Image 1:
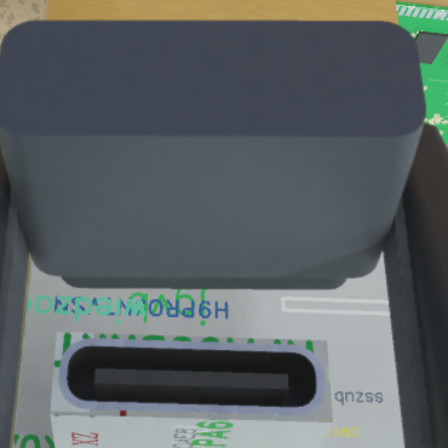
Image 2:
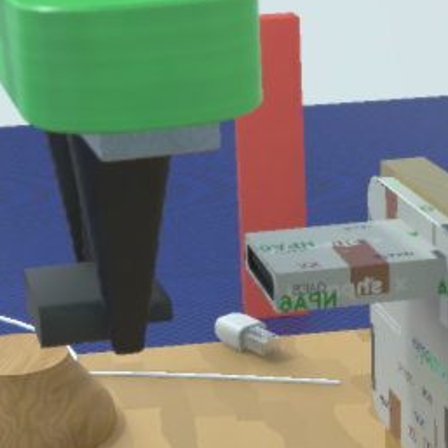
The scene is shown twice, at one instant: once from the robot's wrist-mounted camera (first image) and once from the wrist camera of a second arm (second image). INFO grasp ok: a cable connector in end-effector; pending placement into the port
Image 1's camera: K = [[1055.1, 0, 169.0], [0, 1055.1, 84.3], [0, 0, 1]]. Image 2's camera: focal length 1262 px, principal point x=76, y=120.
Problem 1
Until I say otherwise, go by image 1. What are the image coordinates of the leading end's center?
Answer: x=203, y=262
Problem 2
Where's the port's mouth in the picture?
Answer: x=192, y=376
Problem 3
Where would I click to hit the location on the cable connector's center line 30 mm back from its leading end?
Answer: x=207, y=94
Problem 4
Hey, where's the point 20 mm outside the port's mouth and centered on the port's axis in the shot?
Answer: x=204, y=310
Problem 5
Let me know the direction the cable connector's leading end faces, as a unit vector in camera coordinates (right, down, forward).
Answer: [0.02, 0.57, 0.82]
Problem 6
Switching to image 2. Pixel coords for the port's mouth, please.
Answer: x=260, y=271
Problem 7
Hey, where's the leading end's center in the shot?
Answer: x=159, y=291
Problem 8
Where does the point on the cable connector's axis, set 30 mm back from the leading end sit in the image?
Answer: x=42, y=306
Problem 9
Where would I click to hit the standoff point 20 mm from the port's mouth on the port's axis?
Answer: x=182, y=279
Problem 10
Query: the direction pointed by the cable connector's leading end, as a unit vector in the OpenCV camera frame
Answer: [0.99, -0.10, 0.14]
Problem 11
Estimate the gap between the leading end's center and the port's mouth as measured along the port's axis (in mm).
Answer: 26 mm
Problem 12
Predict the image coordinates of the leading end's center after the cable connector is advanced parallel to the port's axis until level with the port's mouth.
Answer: x=260, y=281
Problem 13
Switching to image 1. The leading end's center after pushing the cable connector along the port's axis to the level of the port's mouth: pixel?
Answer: x=187, y=355
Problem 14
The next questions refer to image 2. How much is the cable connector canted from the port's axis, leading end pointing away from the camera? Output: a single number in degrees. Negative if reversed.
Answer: 3
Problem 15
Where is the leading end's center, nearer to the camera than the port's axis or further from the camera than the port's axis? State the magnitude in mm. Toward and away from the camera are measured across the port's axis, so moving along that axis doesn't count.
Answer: 0 mm
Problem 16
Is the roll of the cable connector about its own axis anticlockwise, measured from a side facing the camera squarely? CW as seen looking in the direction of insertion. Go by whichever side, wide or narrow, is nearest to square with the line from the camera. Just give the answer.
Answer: no
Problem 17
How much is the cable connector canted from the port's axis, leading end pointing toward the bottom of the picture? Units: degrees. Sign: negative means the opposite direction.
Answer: -1
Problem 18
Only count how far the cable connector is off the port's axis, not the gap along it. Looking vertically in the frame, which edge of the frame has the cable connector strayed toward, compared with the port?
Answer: The bottom edge
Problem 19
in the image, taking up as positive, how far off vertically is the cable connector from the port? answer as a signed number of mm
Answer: -3 mm
